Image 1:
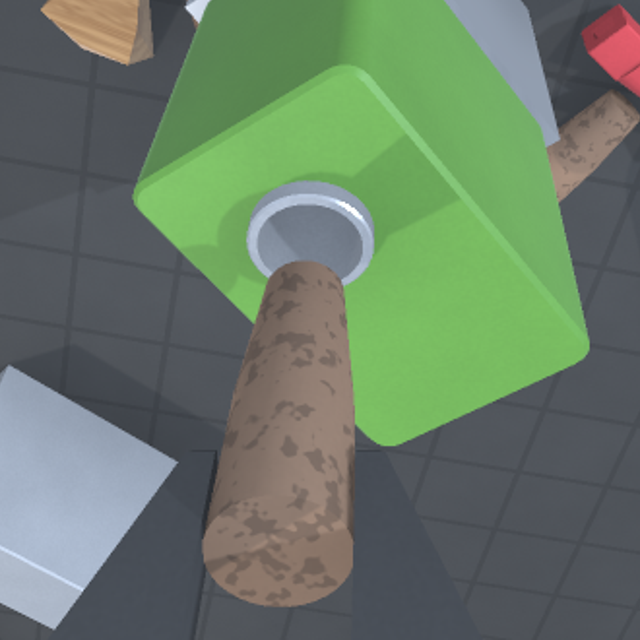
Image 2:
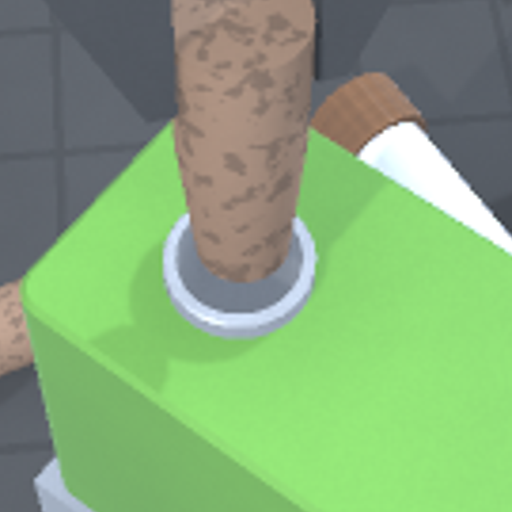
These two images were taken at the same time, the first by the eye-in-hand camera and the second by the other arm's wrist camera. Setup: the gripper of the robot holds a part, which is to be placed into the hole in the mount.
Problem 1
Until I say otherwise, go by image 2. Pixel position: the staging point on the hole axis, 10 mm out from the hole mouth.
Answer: (238, 215)

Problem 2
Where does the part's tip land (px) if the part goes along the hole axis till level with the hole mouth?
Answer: (243, 272)

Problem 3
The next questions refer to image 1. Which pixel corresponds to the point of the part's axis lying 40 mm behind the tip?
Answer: (278, 550)

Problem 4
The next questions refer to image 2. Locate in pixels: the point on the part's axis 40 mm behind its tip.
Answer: (238, 19)

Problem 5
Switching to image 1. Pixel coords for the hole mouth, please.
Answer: (309, 246)

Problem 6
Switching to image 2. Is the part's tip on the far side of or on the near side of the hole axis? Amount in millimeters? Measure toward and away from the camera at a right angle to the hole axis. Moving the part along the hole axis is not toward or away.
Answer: near side, 2 mm

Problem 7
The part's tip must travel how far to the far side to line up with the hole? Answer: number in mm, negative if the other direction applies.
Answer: 2

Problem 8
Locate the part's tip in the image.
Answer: (242, 243)

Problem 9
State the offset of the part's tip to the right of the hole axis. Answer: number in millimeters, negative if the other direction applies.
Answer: 0

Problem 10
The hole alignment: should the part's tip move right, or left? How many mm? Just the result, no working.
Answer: 0 mm

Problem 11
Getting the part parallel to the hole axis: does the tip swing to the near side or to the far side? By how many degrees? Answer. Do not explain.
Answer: far side, 6°

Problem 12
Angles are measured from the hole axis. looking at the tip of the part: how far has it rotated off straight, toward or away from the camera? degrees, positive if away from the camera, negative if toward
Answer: -6°

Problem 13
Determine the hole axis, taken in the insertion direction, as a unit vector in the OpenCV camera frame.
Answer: [0.00, 0.59, 0.81]

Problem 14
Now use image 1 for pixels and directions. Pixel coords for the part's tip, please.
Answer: (304, 293)

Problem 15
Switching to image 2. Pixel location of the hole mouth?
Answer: (239, 256)

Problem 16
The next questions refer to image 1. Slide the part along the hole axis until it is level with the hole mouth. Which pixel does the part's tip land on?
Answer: (309, 257)

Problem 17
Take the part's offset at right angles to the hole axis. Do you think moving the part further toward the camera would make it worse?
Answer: No
